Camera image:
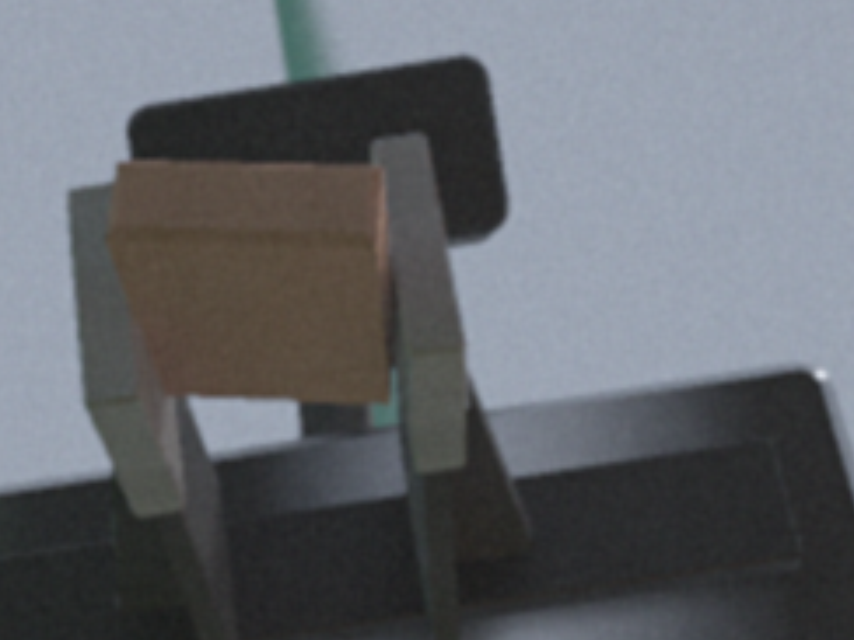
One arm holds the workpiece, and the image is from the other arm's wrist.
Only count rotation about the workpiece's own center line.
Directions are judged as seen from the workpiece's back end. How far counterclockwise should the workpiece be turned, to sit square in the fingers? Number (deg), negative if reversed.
-12
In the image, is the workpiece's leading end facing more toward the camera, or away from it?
toward
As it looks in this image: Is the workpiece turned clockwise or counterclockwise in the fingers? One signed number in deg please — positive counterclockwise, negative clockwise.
-12
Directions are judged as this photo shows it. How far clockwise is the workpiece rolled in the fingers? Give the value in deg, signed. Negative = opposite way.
+12
